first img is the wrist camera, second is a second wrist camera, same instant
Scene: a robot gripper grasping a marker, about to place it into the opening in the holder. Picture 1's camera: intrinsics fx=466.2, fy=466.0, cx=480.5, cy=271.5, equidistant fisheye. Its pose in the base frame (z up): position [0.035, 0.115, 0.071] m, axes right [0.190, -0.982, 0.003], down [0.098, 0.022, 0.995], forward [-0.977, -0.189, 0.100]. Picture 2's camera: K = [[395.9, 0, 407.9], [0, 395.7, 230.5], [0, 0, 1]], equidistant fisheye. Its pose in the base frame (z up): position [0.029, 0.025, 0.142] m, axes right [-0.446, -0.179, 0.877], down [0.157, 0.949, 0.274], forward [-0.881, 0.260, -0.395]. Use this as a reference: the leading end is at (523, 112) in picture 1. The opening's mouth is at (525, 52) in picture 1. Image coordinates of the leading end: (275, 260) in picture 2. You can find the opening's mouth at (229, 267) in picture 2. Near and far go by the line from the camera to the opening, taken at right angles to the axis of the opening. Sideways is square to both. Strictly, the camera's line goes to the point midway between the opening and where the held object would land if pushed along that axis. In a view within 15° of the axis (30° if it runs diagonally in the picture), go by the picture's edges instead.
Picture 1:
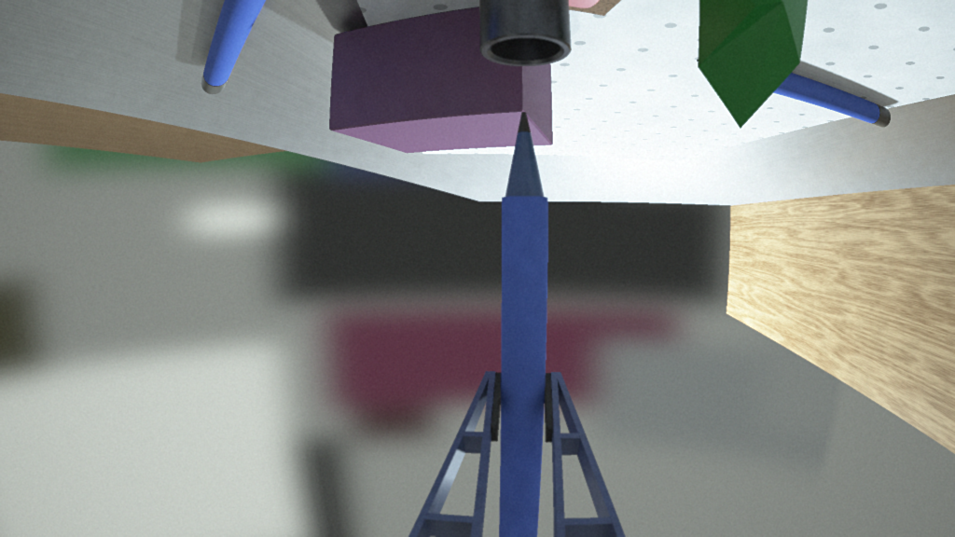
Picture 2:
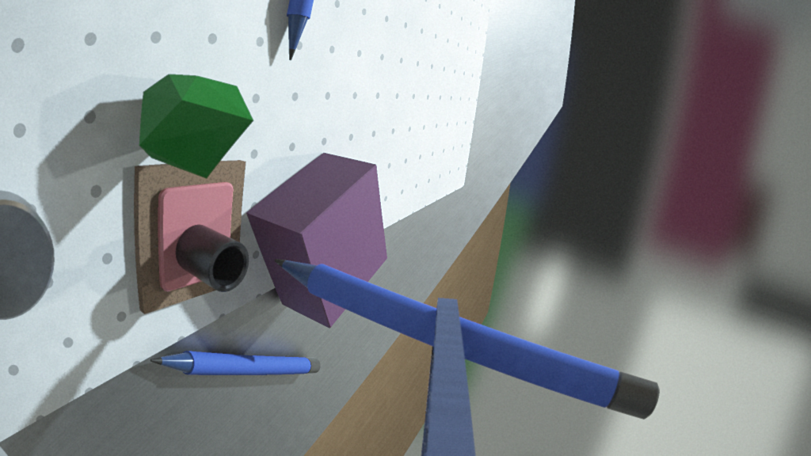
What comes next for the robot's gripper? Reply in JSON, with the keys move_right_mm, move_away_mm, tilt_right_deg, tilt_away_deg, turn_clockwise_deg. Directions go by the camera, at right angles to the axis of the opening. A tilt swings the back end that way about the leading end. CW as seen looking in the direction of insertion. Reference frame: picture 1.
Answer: {"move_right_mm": 0.7, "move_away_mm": -14.4, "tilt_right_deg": 0, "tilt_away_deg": 0, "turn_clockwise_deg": 0}
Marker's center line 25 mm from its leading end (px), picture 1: (524, 212)
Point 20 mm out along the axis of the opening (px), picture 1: (527, 138)
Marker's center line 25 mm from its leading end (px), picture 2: (325, 282)
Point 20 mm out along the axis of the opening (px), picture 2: (265, 286)
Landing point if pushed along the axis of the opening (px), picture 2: (257, 251)
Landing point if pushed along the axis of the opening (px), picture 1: (523, 72)

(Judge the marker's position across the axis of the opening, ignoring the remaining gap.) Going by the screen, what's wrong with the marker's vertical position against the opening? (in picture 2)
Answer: It's high

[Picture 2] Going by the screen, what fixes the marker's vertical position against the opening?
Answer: Bring it lower
